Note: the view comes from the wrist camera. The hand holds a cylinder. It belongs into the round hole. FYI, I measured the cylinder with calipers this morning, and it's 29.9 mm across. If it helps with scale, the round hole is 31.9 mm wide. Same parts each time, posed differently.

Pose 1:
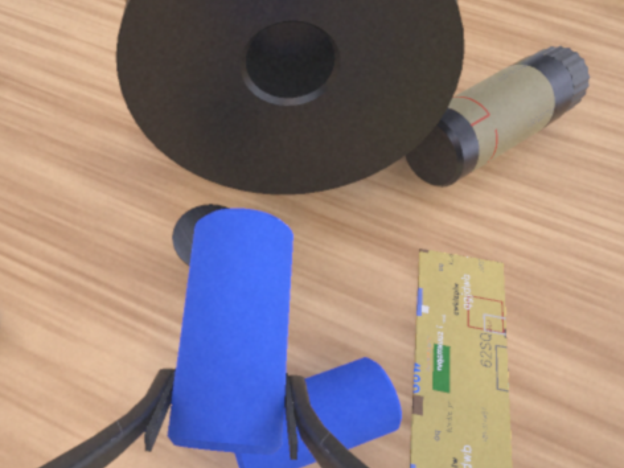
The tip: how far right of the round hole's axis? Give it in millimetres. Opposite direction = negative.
-12.8
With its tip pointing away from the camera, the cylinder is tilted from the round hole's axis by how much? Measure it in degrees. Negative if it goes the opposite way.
-6
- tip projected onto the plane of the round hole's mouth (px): (254, 74)
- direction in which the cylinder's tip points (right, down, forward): [0.09, -0.94, 0.32]

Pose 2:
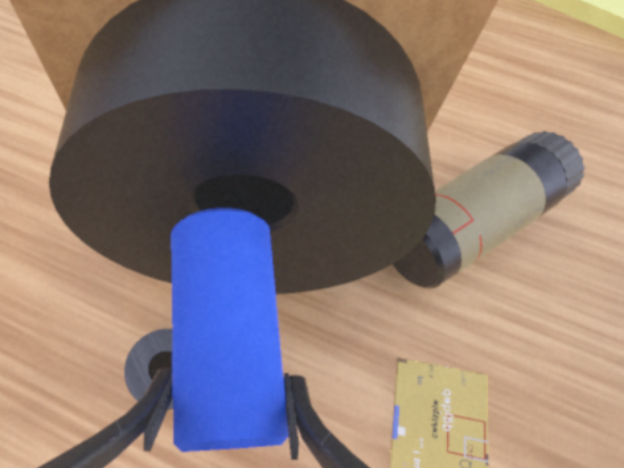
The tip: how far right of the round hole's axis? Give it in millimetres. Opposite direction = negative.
-6.7
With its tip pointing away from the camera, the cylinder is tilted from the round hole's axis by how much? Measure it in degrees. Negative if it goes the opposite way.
-2
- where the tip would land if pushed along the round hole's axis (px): (222, 201)
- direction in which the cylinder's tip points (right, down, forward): [-0.06, -0.94, 0.35]

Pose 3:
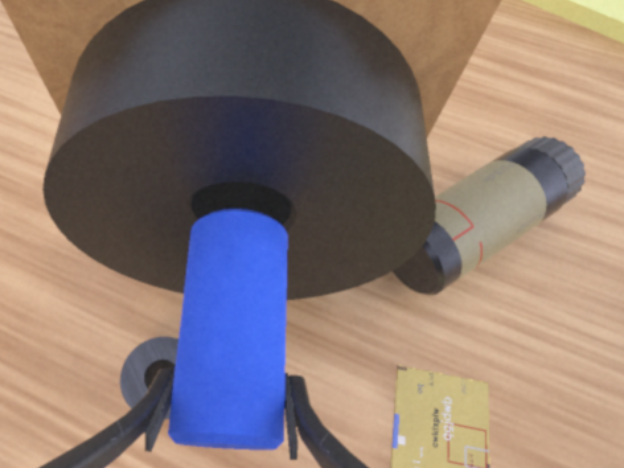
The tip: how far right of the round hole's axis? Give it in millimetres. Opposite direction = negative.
0.0
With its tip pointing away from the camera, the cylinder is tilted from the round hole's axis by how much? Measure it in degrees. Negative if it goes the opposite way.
0
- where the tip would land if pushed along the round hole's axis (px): (240, 215)
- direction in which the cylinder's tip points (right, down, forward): [0.05, -0.92, 0.40]

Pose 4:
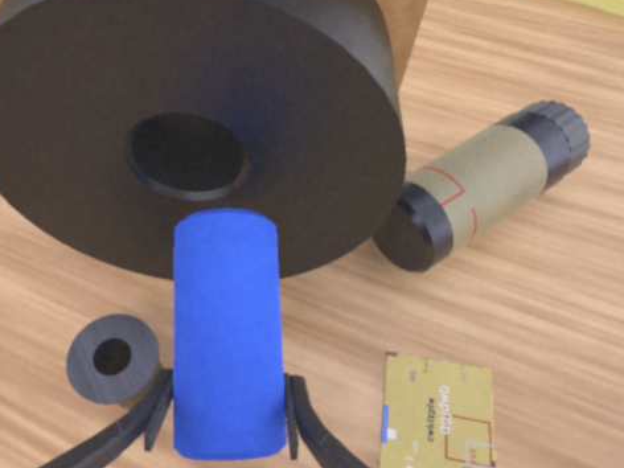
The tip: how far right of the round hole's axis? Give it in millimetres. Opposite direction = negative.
13.1
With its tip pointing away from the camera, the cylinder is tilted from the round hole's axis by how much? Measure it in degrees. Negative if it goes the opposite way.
-13
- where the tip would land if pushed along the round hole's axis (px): (228, 191)
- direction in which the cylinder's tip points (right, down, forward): [-0.03, -0.97, 0.23]

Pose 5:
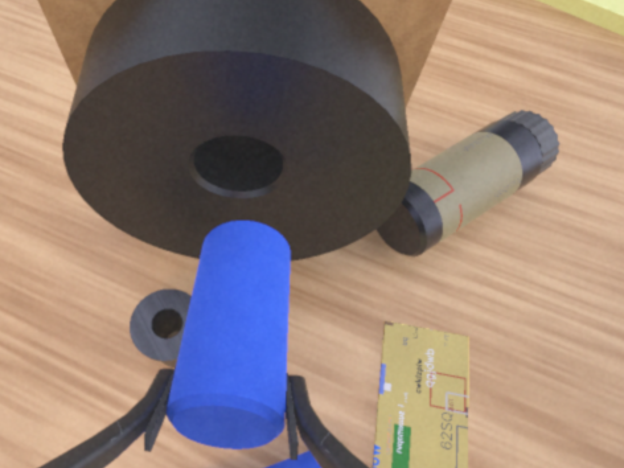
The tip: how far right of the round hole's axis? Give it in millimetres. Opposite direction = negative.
4.8
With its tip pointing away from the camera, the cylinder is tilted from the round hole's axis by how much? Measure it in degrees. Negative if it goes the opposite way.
18
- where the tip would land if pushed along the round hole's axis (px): (250, 180)
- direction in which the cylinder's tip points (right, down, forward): [0.09, -0.75, 0.66]

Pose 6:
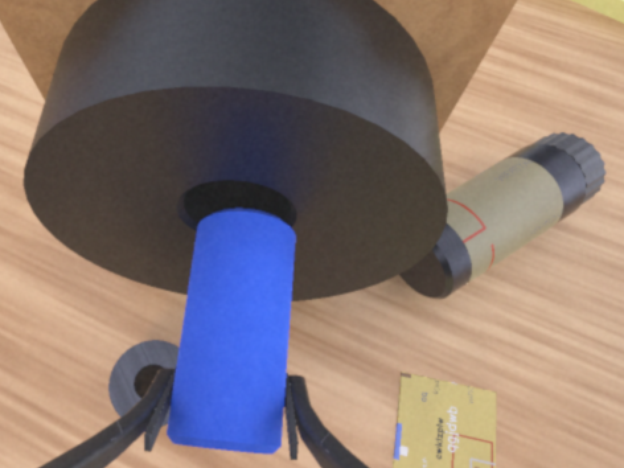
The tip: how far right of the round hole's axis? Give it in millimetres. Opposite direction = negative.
3.5
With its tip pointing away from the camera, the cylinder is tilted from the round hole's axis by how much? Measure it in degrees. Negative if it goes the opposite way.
-2
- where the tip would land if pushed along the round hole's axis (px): (247, 225)
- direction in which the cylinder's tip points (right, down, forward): [0.10, -0.94, 0.34]

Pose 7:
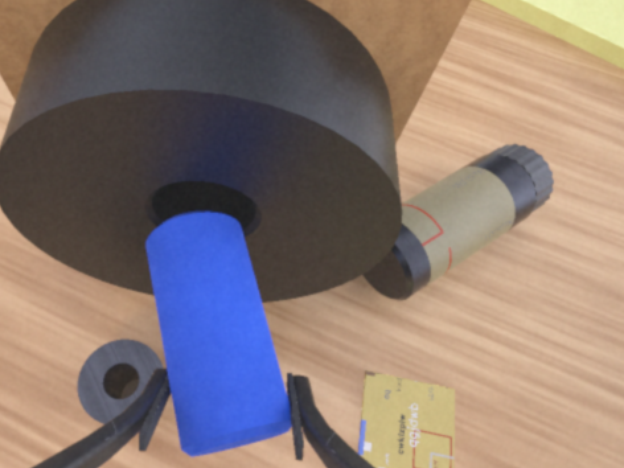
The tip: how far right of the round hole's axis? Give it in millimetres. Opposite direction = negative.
-2.5
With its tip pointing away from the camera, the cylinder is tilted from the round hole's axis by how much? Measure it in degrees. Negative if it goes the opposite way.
3
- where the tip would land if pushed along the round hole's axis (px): (194, 222)
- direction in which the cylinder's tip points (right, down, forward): [-0.23, -0.89, 0.39]
